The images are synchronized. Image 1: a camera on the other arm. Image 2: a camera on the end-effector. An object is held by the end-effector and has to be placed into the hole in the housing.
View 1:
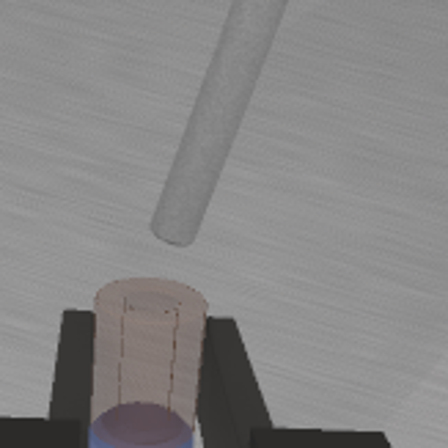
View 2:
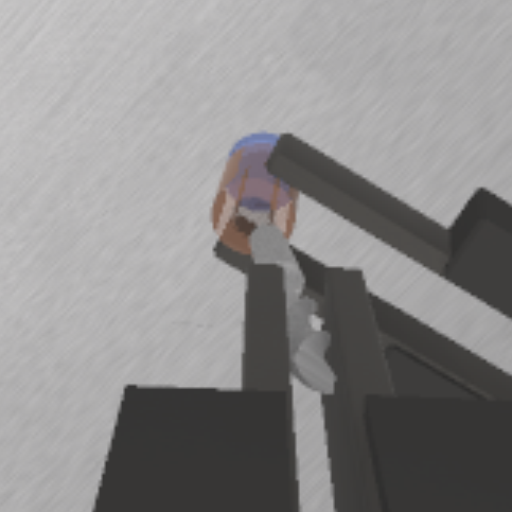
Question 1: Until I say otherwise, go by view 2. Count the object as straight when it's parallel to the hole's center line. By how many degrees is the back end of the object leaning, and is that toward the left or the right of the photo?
5°, toward the right.

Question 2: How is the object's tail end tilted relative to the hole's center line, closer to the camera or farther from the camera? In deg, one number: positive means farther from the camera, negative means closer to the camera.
-15

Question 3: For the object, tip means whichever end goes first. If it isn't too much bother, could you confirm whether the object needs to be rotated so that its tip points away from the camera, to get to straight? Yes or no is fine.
No

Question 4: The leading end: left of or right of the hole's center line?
Right
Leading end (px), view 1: (170, 237)
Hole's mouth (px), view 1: (151, 298)
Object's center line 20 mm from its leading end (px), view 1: (221, 103)
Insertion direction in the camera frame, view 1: [-0.08, 0.91, 0.41]
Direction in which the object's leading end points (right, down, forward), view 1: [-0.34, 0.86, 0.37]
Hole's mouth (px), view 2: (253, 218)
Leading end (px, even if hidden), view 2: (267, 240)
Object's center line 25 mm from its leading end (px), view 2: (277, 267)
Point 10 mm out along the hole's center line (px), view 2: (248, 238)
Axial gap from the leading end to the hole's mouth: 10.8 mm
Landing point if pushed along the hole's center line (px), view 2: (270, 218)
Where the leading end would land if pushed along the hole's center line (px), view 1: (164, 307)
